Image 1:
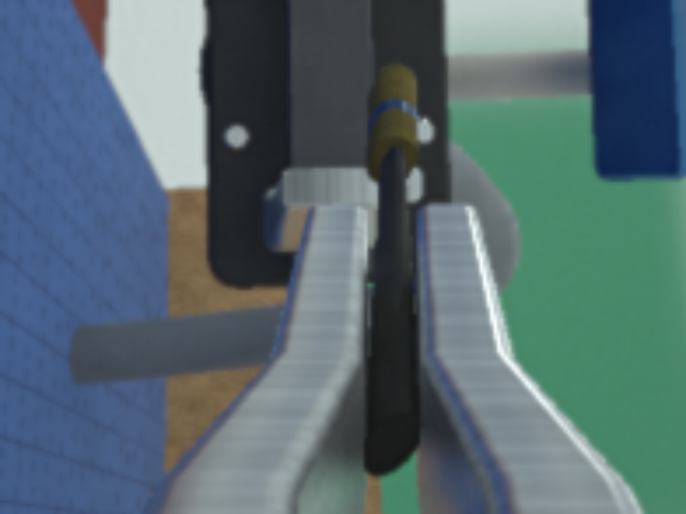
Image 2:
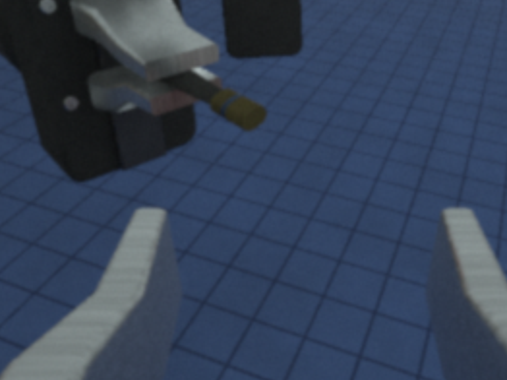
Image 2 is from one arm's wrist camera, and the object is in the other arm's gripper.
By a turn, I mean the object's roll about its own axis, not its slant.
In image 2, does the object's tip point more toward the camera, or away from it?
Toward

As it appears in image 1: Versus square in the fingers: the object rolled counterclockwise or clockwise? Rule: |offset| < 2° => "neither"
Clockwise
